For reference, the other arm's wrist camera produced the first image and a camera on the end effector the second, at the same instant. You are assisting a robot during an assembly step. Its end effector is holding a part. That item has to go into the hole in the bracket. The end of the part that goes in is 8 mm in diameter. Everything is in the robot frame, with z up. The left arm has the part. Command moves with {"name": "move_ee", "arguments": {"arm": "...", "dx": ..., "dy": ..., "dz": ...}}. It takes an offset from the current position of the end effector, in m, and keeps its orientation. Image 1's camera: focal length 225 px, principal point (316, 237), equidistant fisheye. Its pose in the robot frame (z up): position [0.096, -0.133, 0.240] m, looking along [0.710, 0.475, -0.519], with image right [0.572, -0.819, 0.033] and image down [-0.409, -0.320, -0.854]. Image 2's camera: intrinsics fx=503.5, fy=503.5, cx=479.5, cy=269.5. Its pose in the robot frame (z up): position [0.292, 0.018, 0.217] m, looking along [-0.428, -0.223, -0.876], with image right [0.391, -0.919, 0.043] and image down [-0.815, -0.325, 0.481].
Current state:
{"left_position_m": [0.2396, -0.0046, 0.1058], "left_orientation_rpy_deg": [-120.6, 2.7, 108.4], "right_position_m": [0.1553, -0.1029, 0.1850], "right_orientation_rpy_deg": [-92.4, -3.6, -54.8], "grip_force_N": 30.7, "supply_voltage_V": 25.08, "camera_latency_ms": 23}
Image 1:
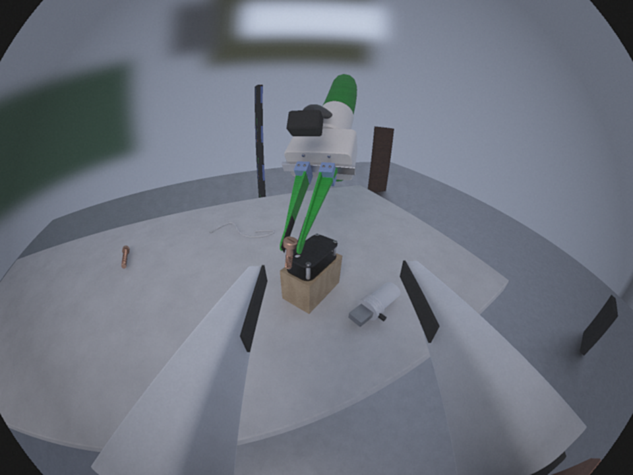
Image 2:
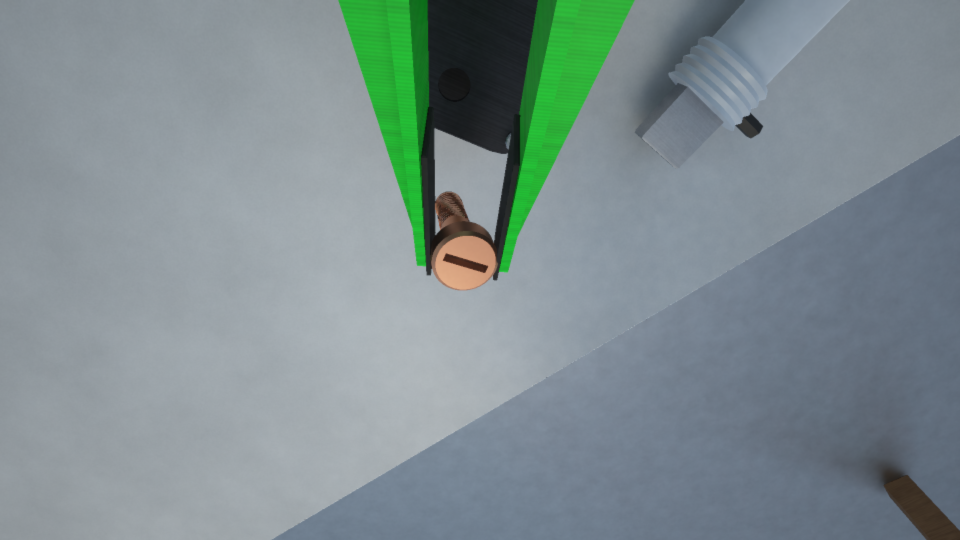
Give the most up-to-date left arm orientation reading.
[-120.6, 2.7, 108.4]
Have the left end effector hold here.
{"name": "move_ee", "arguments": {"arm": "left", "dx": 0.0000, "dy": 0.0000, "dz": 0.0000}}
